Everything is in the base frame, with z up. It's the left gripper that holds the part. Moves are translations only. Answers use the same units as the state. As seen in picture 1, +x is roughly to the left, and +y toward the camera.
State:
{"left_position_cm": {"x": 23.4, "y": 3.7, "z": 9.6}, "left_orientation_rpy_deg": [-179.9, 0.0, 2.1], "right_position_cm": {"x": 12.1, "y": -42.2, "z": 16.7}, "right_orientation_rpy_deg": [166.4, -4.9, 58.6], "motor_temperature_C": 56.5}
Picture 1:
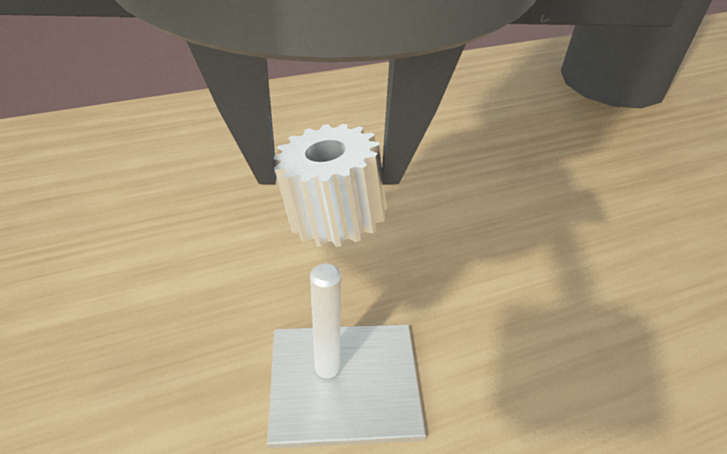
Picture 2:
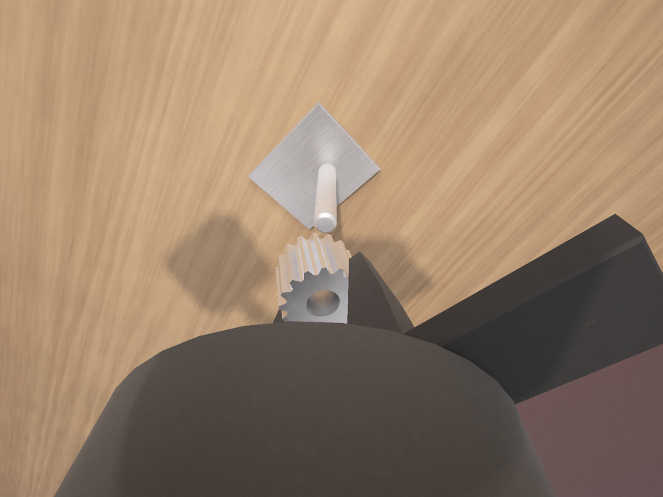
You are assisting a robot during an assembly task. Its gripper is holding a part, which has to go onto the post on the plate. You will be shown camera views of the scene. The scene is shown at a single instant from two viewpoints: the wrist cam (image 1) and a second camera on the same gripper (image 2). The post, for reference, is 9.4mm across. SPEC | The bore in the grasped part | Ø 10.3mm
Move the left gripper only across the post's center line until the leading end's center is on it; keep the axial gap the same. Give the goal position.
{"x": 23.8, "y": 3.6, "z": 9.6}

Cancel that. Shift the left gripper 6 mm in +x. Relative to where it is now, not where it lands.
{"x": 0.6, "y": 0.0, "z": 0.0}
